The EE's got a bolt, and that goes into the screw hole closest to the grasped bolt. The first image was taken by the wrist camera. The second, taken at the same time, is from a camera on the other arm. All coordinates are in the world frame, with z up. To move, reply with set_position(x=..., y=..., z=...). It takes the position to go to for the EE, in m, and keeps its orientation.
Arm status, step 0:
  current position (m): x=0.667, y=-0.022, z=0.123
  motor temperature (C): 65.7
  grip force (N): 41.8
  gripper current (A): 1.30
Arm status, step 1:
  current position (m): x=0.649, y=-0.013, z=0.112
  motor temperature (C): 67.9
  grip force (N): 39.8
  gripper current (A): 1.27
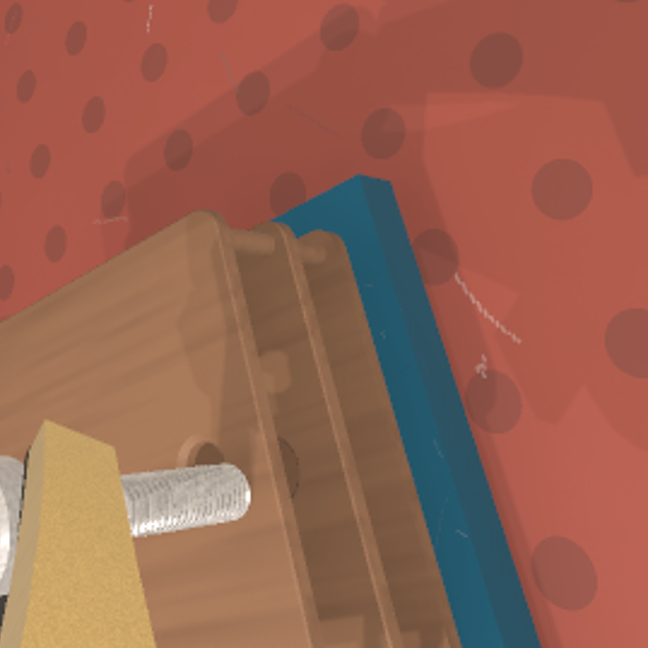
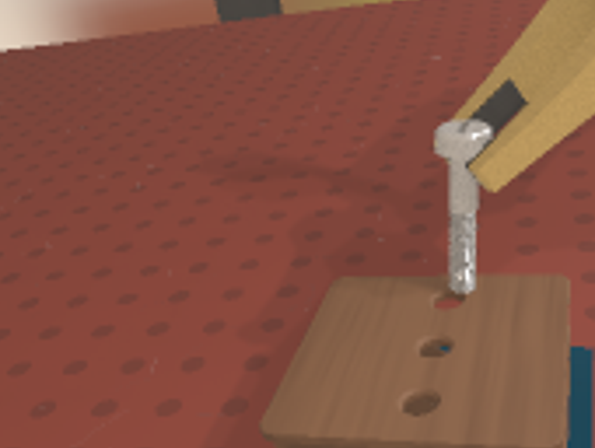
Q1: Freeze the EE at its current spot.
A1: set_position(x=0.649, y=-0.013, z=0.112)

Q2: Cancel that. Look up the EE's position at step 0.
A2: x=0.667, y=-0.022, z=0.123
